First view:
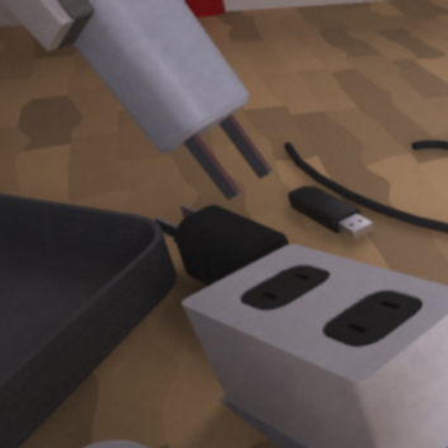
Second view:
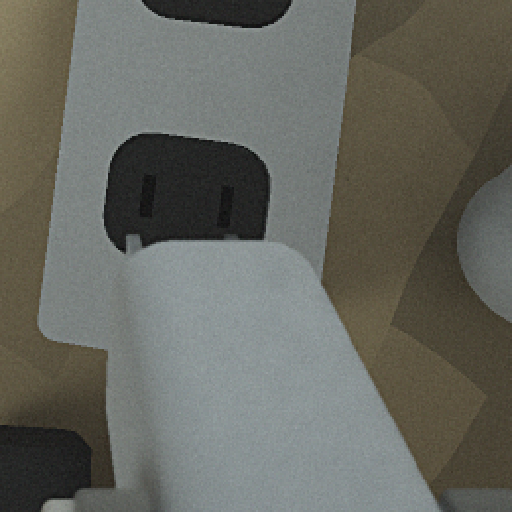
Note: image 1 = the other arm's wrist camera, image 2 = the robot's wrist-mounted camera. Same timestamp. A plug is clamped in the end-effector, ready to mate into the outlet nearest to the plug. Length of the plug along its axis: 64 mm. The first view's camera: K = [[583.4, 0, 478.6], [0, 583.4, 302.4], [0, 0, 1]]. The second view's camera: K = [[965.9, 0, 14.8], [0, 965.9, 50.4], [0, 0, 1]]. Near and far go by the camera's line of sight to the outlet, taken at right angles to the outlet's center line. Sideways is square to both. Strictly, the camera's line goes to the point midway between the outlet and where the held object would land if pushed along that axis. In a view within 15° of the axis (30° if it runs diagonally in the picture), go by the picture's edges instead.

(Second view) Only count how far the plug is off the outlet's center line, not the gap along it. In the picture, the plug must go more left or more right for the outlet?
More right
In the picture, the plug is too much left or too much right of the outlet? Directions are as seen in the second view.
Too much left
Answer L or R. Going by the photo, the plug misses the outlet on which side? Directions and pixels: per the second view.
L
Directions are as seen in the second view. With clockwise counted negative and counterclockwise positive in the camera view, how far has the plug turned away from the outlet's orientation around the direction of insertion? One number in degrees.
+6°
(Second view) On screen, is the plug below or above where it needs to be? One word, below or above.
below
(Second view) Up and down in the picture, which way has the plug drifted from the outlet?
Down
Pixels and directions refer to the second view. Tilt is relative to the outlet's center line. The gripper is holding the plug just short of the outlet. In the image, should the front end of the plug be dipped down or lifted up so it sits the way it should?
down
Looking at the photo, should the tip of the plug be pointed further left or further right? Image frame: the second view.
It should be pointed further right.
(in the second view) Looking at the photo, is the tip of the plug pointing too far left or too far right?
It's pointing too far left.
